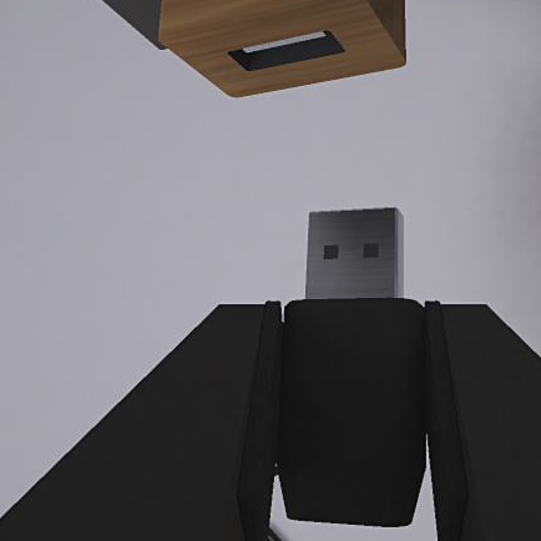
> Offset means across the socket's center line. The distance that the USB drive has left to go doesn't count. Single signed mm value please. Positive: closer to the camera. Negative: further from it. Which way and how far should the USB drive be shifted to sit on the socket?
20.2
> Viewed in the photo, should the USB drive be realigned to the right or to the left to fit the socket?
Left
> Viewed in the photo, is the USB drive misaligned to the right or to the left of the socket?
Right
